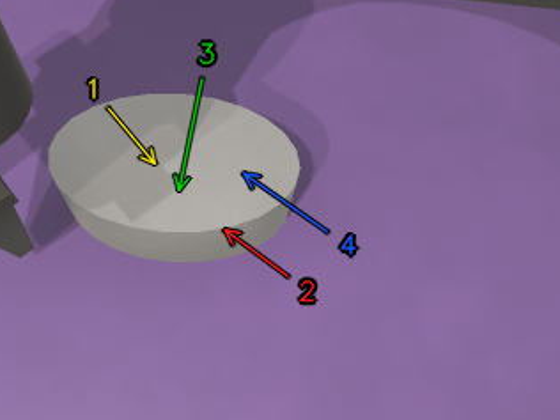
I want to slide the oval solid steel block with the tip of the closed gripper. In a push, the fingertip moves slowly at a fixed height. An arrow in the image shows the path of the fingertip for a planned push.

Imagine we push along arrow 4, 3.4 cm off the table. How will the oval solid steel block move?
It slides, and turns counterclockwise by about 10° (seen from above).
